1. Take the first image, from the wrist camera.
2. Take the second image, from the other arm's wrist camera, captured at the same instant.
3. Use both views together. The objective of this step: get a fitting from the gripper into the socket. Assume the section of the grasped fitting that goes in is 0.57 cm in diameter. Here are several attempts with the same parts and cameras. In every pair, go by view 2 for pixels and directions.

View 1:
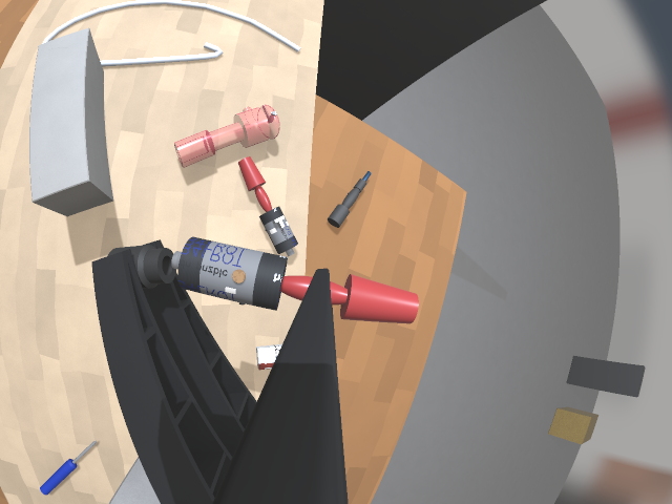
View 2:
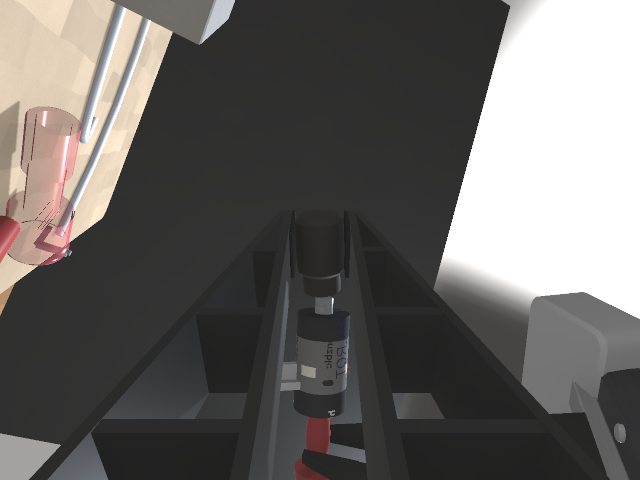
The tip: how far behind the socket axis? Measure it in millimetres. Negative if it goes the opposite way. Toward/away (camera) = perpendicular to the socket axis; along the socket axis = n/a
2
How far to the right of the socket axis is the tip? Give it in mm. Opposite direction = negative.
1
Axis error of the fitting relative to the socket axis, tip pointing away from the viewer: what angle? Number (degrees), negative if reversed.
16
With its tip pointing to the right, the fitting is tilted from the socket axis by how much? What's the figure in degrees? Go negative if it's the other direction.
5
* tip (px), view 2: [324, 297]
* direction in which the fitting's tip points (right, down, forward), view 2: [0.05, -1.00, -0.05]
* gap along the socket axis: 4 mm

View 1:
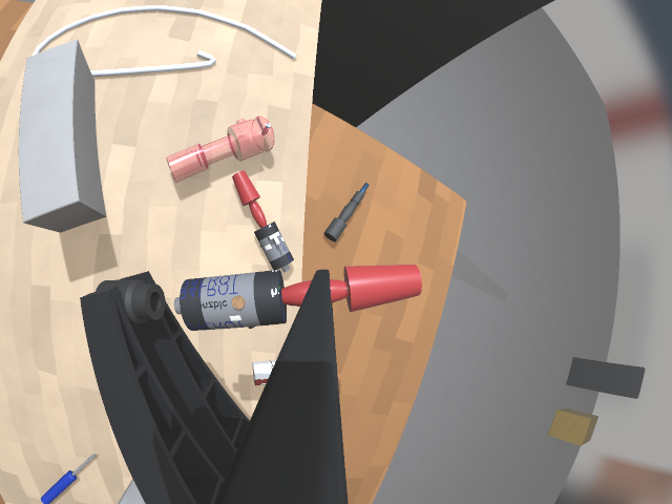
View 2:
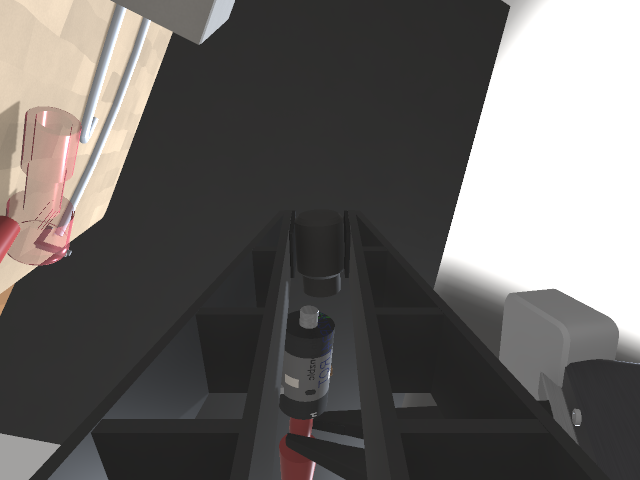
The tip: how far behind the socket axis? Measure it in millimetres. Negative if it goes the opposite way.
-3
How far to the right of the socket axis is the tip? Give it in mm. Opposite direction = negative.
-4
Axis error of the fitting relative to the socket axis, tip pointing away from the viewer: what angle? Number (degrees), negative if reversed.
-2
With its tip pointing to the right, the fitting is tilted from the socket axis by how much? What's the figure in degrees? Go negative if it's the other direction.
7
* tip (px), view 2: [309, 309]
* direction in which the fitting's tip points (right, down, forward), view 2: [0.07, -0.93, -0.36]
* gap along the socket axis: 6 mm

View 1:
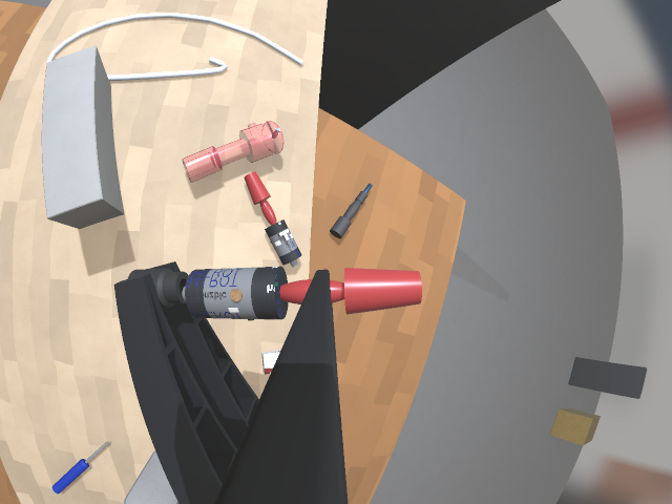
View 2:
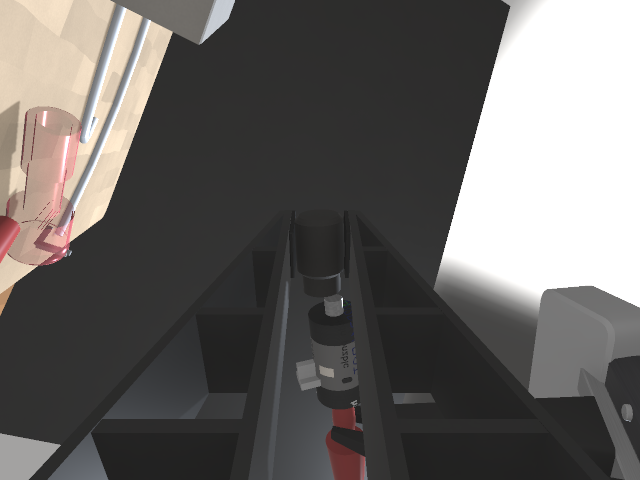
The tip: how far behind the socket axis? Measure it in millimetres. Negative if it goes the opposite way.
-1
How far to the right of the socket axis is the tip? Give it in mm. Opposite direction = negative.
3
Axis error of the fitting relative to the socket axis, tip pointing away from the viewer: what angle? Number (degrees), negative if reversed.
0
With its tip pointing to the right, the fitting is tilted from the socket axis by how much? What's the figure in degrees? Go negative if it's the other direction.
-3
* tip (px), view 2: [333, 298]
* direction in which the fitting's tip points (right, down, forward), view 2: [-0.09, -0.94, -0.33]
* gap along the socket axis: 3 mm

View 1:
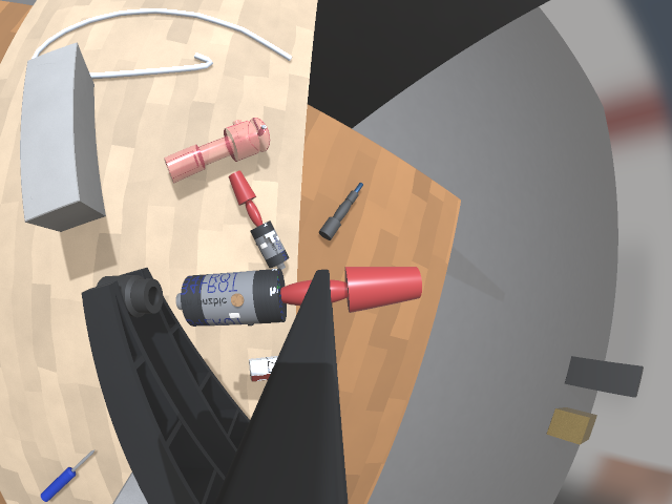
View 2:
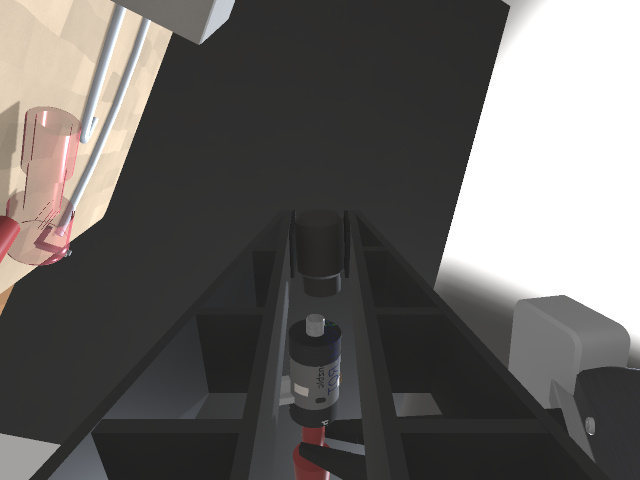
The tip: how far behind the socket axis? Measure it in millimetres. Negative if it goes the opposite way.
-3
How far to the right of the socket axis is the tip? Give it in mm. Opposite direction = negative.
-3
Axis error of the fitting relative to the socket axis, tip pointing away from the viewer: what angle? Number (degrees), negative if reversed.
-1
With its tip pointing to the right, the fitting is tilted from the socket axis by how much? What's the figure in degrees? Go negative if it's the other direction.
4
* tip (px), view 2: [315, 318]
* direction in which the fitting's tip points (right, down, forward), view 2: [0.02, -0.94, -0.34]
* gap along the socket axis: 9 mm
